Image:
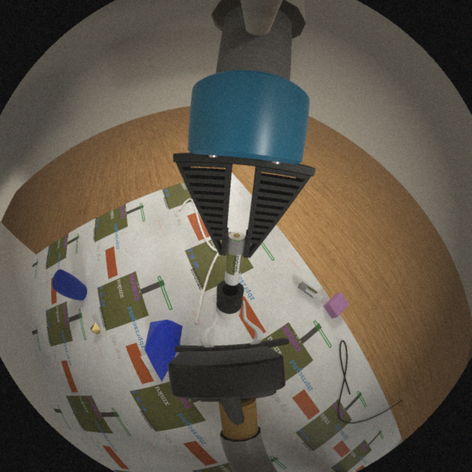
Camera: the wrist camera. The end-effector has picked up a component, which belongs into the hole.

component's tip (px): (232, 280)

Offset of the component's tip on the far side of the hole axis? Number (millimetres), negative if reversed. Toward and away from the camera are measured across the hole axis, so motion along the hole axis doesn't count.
1
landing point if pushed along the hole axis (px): (231, 288)
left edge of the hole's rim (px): (222, 288)
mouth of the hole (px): (230, 289)
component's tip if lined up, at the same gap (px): (231, 280)
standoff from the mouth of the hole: 12 mm
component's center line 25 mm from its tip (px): (234, 260)
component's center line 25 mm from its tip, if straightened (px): (234, 260)
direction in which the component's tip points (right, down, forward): [-0.09, 0.86, 0.50]
